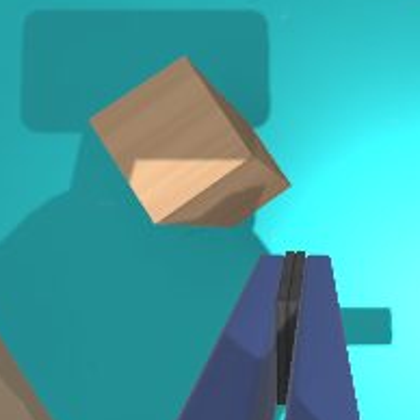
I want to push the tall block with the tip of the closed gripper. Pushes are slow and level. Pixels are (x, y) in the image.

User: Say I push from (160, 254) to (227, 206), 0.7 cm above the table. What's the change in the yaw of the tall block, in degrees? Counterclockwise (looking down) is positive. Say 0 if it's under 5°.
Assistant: 18
